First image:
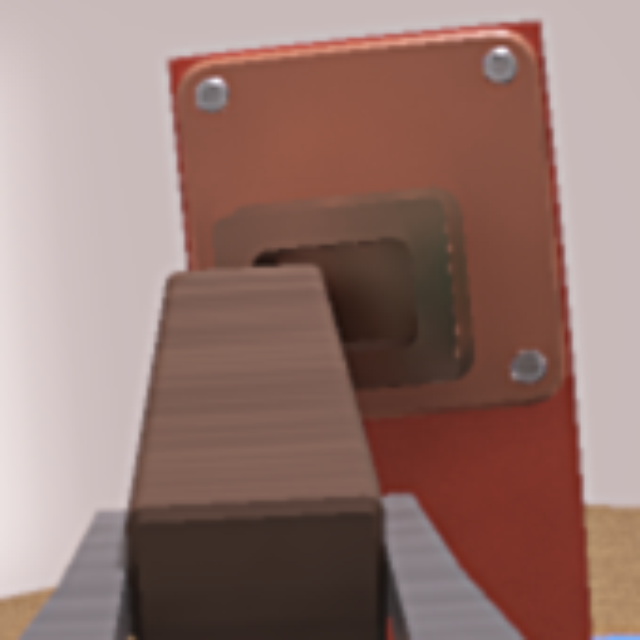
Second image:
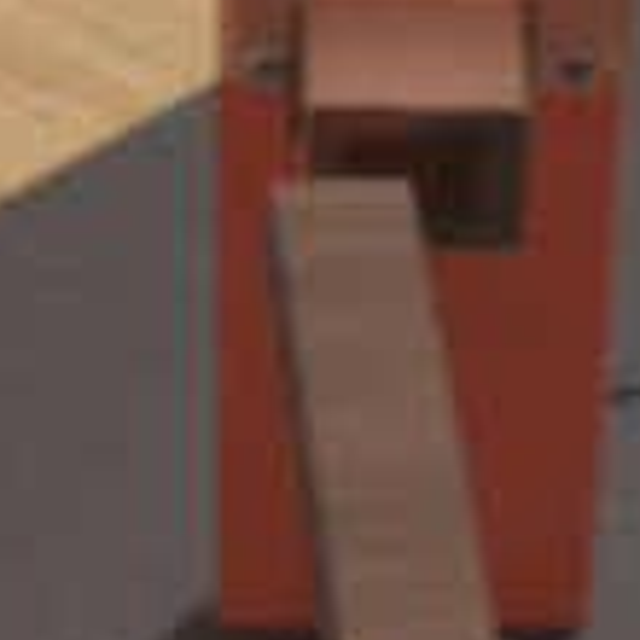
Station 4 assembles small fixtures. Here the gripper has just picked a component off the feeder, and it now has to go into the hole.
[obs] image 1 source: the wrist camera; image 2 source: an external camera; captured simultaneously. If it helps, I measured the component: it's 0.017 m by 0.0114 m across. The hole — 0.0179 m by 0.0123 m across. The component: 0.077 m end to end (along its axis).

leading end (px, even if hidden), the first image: (245,317)
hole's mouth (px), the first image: (335,299)
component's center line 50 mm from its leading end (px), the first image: (252,458)
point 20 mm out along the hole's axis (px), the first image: (320,305)
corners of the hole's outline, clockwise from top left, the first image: (251,251), (409,237), (419,346), (261,360)
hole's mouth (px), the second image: (416,178)
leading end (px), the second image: (335,210)
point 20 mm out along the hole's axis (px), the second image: (421,279)
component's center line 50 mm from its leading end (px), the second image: (392,547)
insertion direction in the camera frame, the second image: [-0.03, -0.49, 0.87]
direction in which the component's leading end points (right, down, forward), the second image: [-0.14, -0.65, 0.75]
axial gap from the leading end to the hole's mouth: 5.1 mm
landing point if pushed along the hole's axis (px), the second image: (334,185)
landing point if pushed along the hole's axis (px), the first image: (250,315)
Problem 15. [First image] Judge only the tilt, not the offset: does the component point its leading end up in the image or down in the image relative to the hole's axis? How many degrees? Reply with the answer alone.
up, 11°
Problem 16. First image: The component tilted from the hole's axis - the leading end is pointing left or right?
left
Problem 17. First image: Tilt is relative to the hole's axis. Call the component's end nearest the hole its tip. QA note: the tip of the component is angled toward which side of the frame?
Left
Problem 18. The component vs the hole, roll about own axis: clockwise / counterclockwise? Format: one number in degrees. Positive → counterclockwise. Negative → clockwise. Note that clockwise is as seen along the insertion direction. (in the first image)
-3
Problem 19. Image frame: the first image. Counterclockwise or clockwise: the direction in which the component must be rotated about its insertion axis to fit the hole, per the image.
counterclockwise
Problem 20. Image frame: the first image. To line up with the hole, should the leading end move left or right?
right
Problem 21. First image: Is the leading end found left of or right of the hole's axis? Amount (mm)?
left, 9.5 mm
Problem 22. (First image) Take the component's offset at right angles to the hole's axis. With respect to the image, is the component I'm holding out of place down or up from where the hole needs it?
down
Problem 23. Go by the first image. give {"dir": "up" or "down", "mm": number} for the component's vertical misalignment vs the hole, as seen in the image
{"dir": "down", "mm": 1.9}
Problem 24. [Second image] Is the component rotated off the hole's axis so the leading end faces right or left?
left
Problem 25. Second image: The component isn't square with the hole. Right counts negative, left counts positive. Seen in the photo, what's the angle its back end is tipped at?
-6°
